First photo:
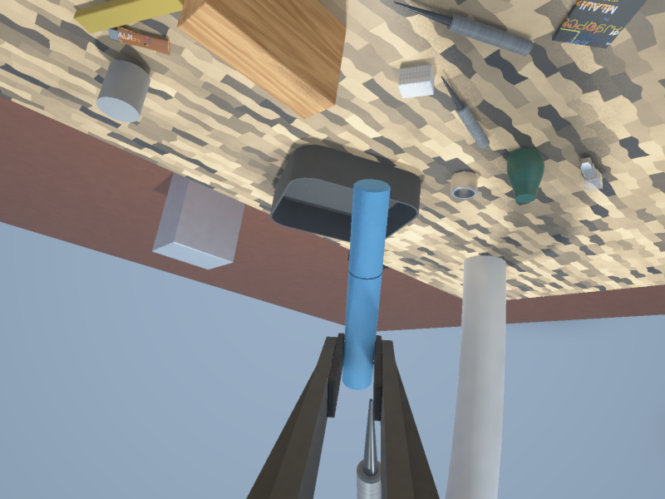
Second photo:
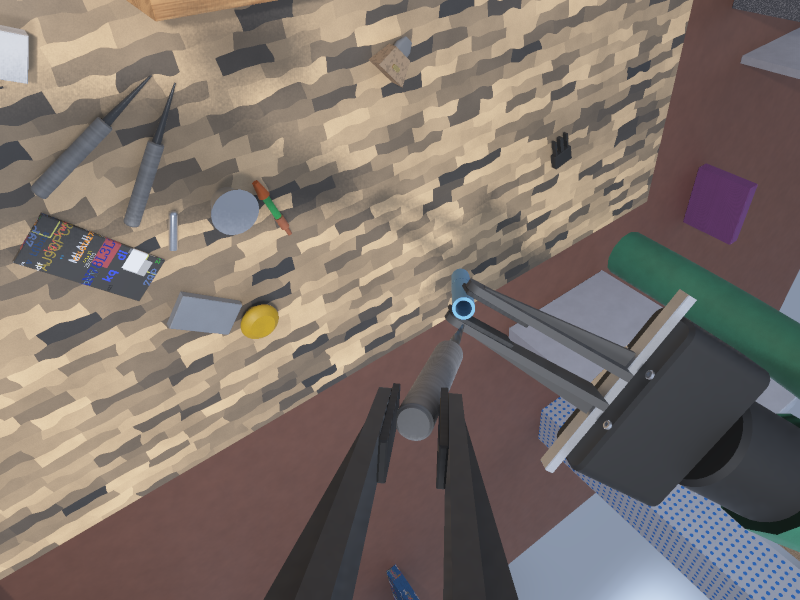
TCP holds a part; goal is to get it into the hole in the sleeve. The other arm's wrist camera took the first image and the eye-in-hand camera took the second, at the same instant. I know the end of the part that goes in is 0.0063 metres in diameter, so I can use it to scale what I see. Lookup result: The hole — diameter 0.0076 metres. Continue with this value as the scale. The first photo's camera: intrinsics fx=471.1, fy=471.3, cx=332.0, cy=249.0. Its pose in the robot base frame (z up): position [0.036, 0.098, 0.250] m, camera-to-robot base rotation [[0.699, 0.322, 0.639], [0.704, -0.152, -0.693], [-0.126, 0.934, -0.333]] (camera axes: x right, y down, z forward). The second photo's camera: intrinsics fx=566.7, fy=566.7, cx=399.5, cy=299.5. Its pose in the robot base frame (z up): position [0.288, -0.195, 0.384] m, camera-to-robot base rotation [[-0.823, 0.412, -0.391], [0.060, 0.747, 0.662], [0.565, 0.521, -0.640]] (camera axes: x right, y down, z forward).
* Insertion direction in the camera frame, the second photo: [0.08, -0.24, 0.97]

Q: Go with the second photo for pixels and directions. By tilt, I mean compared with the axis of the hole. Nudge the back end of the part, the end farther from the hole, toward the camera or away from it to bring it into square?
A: Away from it

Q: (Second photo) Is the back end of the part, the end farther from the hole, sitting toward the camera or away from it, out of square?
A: Toward the camera
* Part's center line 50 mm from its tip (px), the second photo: (445, 359)
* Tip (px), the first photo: (371, 400)
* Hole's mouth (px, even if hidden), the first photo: (356, 379)
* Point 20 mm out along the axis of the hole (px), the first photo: (353, 421)
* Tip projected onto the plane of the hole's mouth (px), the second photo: (462, 321)
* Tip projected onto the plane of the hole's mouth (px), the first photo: (372, 387)
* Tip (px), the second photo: (463, 325)
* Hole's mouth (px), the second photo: (463, 308)
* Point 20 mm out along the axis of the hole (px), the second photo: (464, 320)

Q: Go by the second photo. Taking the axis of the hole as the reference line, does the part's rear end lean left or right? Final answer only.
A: Left
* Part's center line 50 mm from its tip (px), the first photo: (370, 479)

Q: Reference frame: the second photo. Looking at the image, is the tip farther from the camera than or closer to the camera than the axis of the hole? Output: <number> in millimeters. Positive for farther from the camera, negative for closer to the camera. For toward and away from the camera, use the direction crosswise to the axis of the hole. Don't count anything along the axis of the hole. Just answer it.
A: 6.3

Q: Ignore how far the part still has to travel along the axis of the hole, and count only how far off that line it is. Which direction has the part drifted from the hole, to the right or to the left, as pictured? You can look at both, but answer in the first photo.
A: It has drifted to the right.

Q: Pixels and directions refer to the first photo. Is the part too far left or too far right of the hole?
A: right

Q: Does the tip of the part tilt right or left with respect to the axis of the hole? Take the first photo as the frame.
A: Left

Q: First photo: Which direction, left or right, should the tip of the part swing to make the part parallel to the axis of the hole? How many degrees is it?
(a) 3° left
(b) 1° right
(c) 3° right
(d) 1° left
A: c
